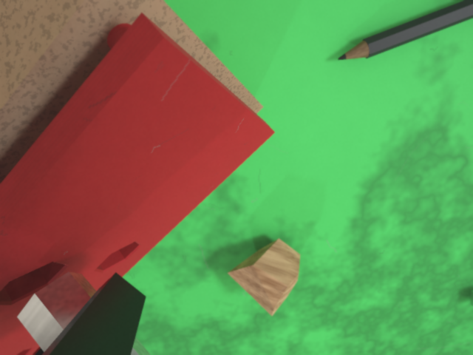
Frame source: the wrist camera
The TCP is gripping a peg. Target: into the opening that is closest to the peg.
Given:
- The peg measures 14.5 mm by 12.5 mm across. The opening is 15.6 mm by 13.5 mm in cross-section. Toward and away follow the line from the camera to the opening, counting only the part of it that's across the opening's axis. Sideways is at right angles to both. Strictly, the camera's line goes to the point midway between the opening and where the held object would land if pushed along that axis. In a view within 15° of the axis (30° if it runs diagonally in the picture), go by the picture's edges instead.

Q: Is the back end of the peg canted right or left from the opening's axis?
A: Right
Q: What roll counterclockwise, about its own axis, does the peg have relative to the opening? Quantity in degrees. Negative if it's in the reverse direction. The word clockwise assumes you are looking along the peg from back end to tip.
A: 0
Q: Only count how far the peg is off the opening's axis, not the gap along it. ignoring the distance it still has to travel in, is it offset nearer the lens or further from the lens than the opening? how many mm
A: nearer the lens, 2 mm
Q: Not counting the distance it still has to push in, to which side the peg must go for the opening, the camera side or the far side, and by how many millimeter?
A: To the far side, 2 mm.
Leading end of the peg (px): (51, 293)
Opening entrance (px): (31, 283)
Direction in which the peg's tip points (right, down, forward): [-0.72, -0.66, 0.20]
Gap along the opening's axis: 5 mm
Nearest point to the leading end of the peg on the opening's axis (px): (42, 302)
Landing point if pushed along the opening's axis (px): (41, 274)
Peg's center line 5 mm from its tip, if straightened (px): (62, 312)
